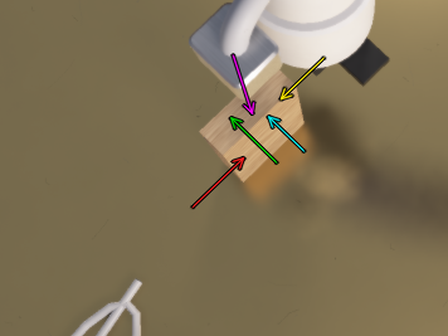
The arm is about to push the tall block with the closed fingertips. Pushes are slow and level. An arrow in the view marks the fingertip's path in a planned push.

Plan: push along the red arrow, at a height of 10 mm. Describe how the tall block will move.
It slides along with almost no turn.
